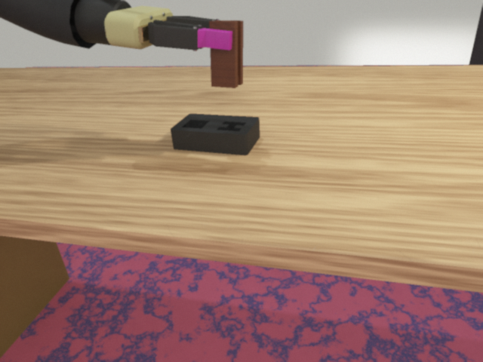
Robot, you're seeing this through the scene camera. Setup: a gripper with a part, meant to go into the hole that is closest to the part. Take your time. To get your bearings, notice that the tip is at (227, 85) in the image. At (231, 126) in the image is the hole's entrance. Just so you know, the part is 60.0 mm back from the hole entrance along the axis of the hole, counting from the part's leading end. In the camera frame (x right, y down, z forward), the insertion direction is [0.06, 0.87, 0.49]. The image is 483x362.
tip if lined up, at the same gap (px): (228, 84)
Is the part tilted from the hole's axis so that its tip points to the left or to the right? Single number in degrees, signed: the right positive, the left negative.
-4
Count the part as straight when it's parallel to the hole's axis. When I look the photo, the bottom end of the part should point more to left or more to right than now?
right
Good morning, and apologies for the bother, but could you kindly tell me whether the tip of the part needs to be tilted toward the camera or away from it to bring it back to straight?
Away
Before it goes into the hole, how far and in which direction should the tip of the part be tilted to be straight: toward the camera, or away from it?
4° away from the camera
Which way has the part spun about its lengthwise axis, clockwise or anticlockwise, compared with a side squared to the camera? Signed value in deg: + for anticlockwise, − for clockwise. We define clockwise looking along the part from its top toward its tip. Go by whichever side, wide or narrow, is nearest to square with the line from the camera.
-20
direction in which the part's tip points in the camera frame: [0.00, 0.91, 0.42]
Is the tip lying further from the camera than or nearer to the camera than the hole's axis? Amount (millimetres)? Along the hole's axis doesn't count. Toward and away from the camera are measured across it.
Unclear from this view: probably between 9 mm nearer and 8 mm further. I'd look again from closer, or from another side.
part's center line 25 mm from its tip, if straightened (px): (226, 66)
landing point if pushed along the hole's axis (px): (230, 126)
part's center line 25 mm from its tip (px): (227, 66)
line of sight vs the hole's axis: 69°
